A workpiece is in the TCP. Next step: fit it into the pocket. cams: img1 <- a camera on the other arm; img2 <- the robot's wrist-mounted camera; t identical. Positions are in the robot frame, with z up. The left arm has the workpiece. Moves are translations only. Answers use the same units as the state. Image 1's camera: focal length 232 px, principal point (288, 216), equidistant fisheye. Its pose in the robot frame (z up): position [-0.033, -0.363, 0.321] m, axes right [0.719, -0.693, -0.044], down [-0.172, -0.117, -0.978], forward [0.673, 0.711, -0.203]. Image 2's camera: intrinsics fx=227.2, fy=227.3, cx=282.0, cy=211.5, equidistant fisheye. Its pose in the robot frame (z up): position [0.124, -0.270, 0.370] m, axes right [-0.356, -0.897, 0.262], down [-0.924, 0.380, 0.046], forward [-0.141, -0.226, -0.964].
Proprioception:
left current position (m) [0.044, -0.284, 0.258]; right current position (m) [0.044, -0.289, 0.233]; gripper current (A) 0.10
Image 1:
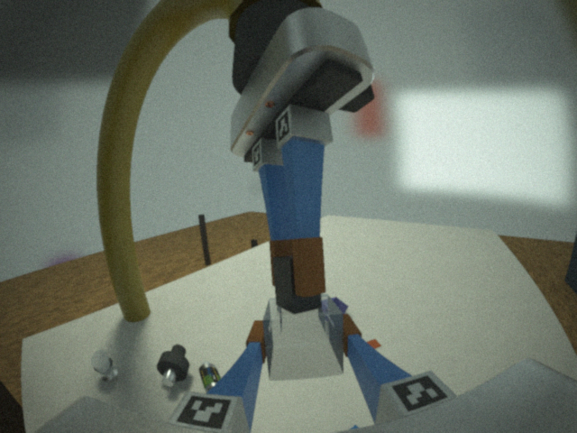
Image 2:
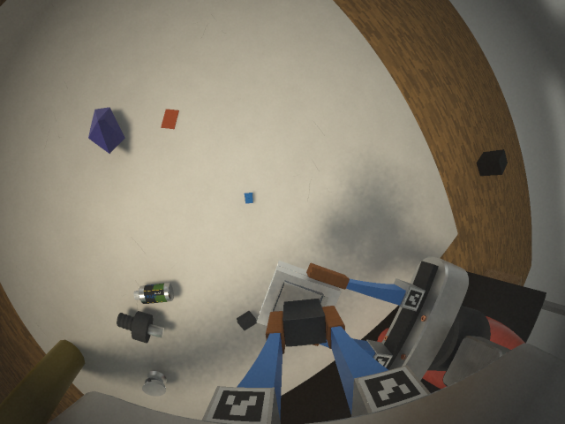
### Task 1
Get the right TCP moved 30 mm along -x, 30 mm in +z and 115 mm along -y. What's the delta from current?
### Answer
[-0.030, -0.115, 0.030]
